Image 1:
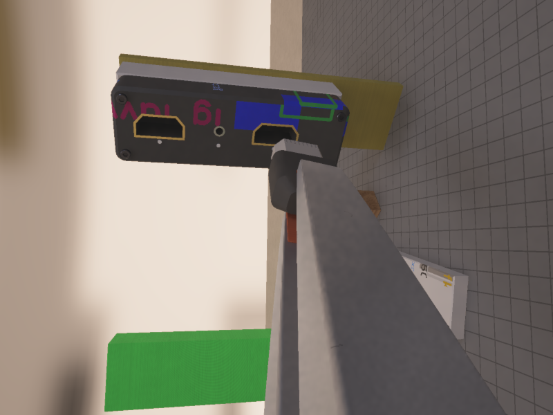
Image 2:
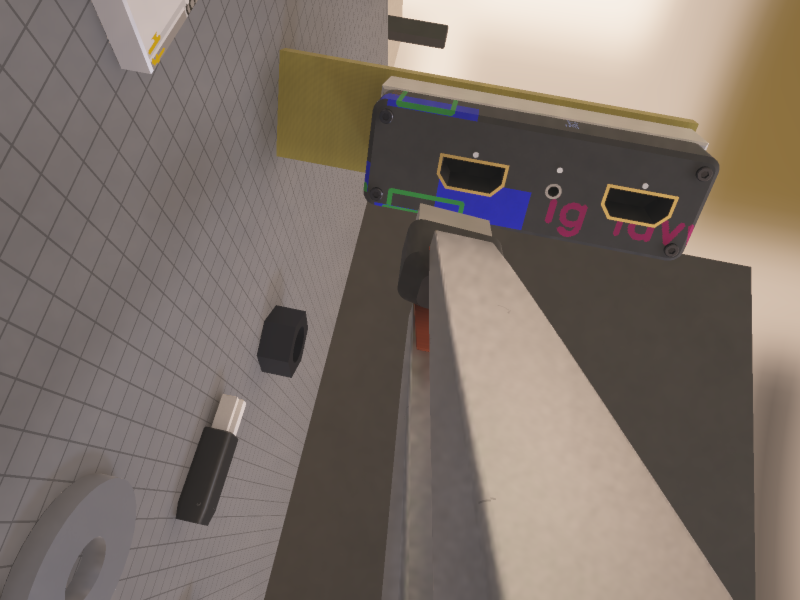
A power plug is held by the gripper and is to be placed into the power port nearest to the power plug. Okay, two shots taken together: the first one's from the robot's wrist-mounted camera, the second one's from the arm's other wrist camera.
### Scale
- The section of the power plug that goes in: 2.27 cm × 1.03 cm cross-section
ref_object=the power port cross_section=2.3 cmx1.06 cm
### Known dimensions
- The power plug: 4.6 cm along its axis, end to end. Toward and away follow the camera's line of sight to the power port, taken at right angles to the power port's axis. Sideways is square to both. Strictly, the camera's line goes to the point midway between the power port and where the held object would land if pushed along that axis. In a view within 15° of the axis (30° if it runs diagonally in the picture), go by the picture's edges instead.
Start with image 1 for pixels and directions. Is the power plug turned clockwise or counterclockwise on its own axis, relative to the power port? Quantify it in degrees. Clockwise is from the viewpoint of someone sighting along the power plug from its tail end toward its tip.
Clockwise, 5.5°

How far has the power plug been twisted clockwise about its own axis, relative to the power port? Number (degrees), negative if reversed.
5.5

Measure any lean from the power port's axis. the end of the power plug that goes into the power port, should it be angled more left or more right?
left

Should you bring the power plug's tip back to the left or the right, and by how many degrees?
The left, 4.4°

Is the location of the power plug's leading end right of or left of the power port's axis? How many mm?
Right, 7 mm

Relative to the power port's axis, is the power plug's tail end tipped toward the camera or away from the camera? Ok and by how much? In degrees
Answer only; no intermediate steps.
Toward, 2.3°

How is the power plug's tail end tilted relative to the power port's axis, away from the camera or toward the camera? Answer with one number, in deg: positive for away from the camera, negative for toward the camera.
-2.3

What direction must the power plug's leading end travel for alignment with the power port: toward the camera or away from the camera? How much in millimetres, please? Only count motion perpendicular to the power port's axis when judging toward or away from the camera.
Away, 4 mm

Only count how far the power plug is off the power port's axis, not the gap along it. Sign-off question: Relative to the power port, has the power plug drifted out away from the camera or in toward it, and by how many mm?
In toward the camera, 4 mm
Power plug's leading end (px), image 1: (297, 151)
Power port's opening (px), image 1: (275, 135)
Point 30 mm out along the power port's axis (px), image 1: (285, 160)
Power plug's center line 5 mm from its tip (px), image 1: (298, 156)
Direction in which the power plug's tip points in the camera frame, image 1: [-0.06, -0.55, 0.83]
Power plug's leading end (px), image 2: (450, 226)
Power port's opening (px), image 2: (471, 176)
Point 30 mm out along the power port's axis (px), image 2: (467, 205)
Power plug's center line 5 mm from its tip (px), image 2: (450, 232)
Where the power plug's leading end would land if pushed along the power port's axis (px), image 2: (456, 191)
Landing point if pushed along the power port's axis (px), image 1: (285, 124)

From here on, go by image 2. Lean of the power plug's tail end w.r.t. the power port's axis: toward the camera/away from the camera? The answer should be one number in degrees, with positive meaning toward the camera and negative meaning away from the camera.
-0.1

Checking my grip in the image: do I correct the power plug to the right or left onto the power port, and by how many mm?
Right, 4 mm

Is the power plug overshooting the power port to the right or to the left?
left
